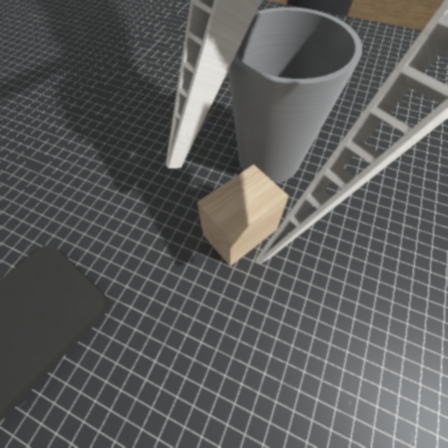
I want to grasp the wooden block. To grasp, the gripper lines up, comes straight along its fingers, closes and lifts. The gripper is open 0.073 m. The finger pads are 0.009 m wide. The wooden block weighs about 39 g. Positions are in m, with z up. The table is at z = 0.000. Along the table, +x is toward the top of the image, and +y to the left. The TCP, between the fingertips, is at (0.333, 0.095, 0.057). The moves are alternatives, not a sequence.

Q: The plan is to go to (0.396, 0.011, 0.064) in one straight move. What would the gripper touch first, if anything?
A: The cup

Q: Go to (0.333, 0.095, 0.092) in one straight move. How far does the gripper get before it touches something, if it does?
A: All the way
